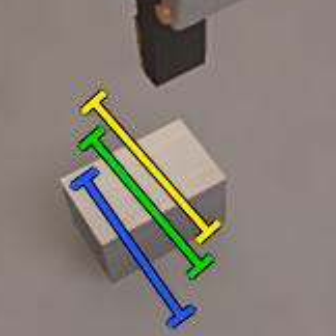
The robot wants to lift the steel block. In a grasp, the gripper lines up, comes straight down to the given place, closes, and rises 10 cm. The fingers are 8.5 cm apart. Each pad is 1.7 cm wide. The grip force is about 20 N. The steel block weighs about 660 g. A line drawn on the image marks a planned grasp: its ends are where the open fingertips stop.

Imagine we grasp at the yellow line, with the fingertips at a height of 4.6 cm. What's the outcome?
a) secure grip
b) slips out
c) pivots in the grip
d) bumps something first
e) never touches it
e
